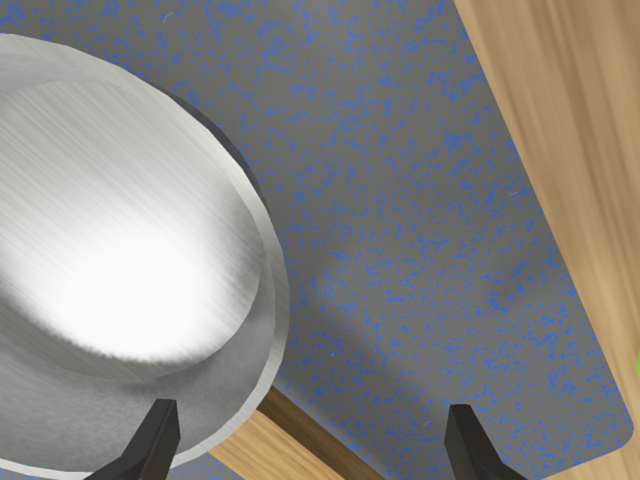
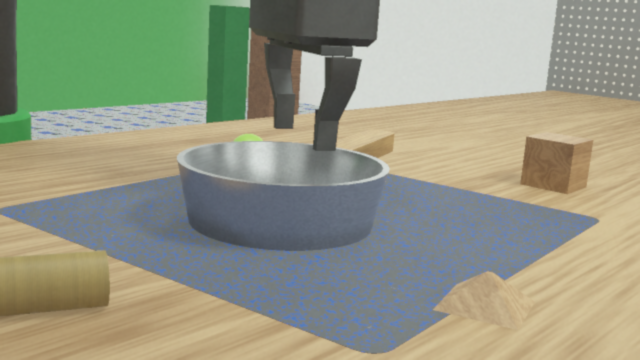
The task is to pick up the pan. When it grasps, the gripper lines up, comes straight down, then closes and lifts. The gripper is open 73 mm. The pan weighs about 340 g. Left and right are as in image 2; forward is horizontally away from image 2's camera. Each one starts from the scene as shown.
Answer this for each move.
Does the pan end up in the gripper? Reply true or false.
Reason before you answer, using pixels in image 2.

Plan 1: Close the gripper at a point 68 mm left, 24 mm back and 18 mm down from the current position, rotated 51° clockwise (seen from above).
Open fingertips: (154, 174) and (227, 157)
Their height above the table: 19 mm
Way in: clear.
Between the pads: nothing. They close 10 mm to the side of it.
Answer: false

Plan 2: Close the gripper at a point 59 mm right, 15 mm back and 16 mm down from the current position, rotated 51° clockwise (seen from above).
Open fingertips: (366, 182) and (411, 164)
Their height above the table: 20 mm
Way in: a finger hits the pan at (367, 157).
Answer: false
